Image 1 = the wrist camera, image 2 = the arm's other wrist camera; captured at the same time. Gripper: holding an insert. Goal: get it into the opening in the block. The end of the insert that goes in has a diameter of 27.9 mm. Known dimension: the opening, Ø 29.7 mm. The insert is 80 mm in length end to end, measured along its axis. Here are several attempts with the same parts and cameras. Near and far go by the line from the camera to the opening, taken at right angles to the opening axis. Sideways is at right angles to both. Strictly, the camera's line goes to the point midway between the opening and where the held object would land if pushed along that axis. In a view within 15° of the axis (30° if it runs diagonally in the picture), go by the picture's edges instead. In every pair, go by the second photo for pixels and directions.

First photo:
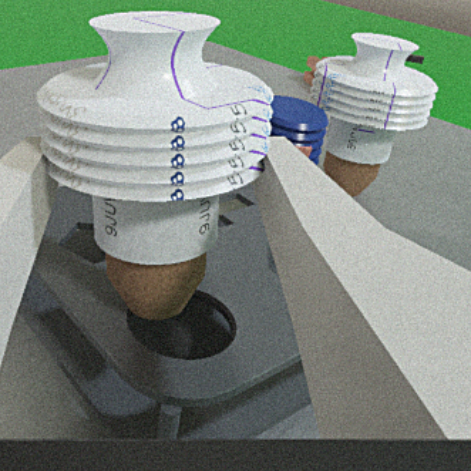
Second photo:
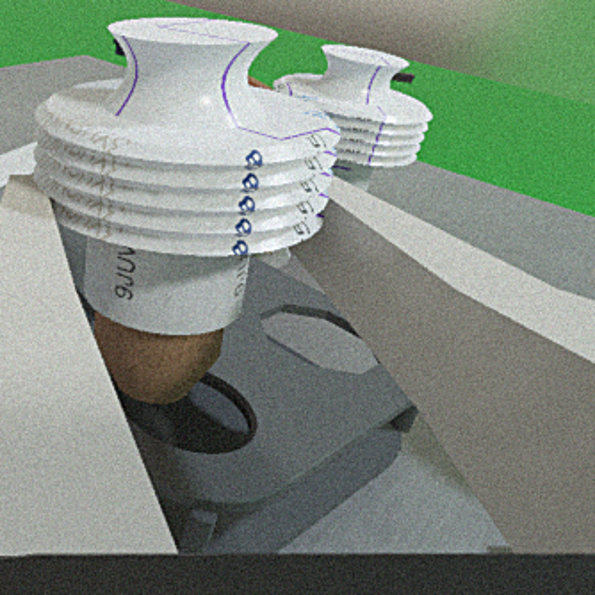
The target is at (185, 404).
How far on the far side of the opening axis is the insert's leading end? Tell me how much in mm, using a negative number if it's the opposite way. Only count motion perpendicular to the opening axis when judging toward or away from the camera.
0.9

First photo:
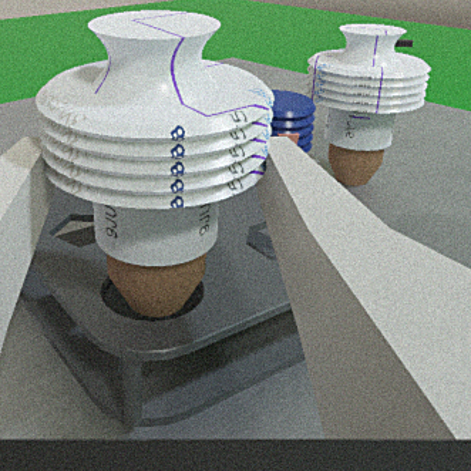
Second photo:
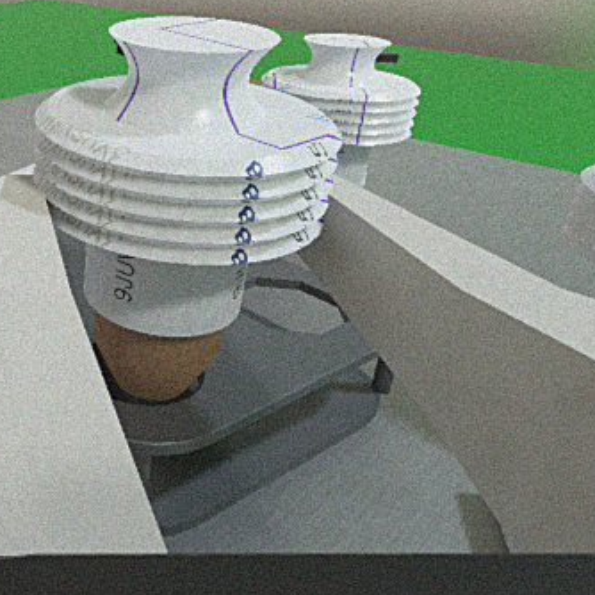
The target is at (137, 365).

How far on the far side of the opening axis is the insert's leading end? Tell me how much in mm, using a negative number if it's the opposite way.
-6.8

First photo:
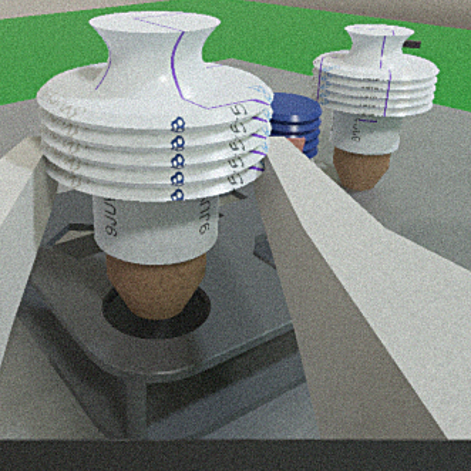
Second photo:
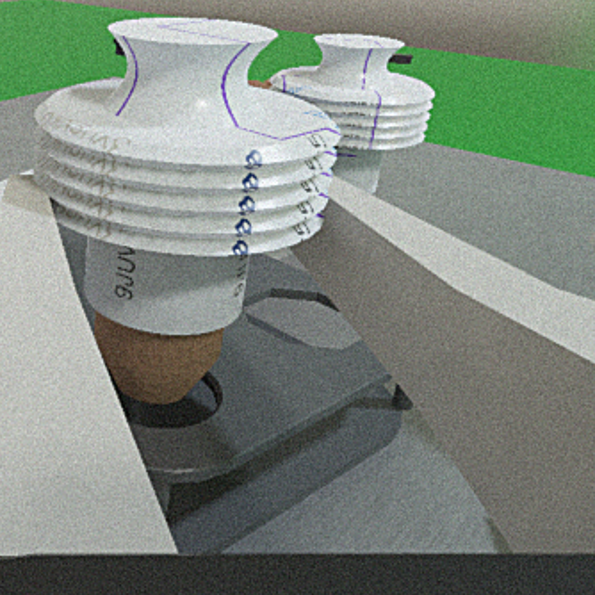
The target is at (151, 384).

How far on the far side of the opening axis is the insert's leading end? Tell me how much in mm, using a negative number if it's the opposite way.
0.0

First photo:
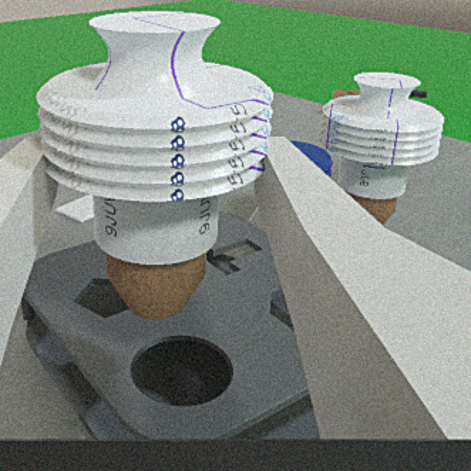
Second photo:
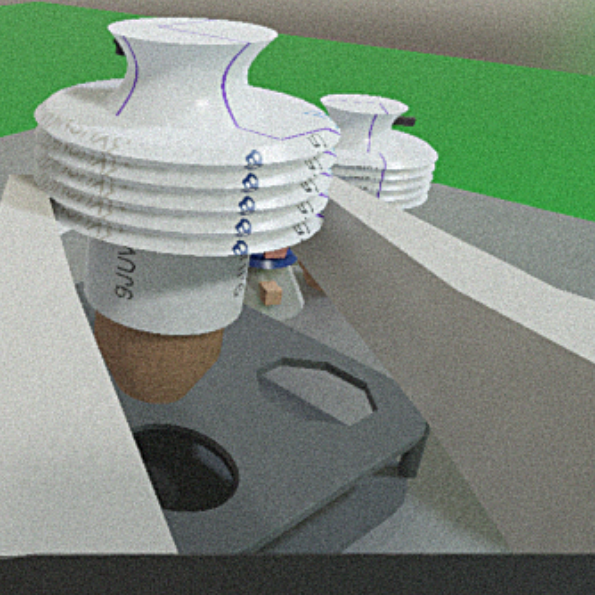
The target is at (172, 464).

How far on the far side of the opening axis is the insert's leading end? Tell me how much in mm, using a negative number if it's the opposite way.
-3.5

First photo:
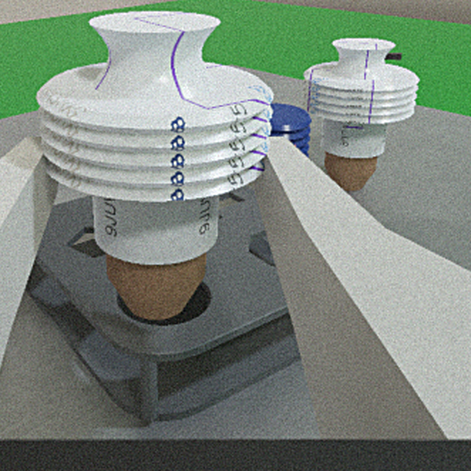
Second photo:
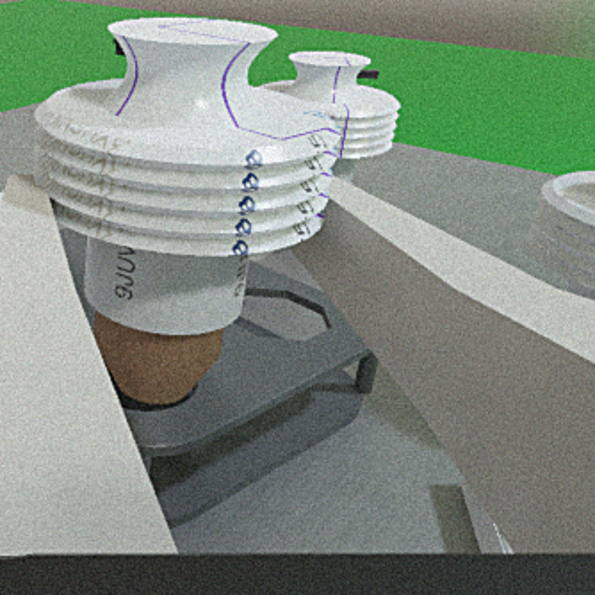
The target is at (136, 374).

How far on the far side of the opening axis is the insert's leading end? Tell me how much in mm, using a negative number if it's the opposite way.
-23.1

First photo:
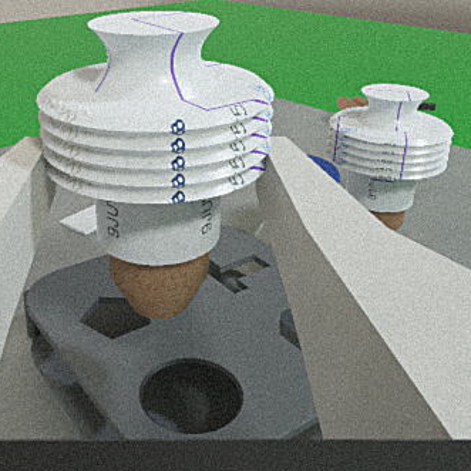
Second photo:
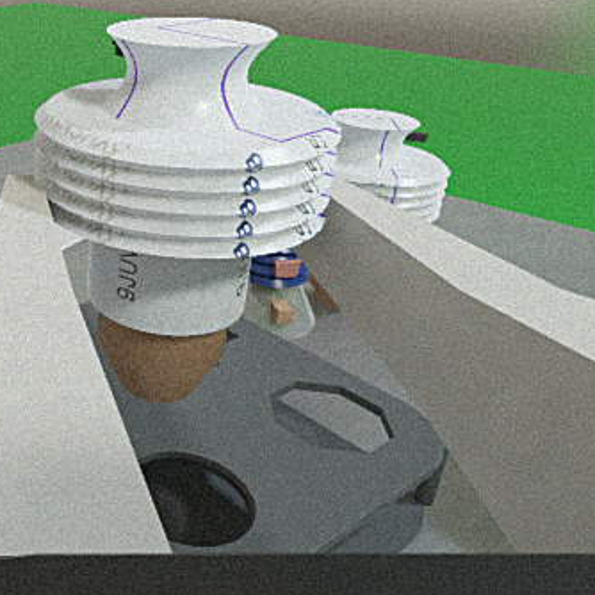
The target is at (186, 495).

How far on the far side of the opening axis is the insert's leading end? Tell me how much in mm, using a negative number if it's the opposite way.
1.8
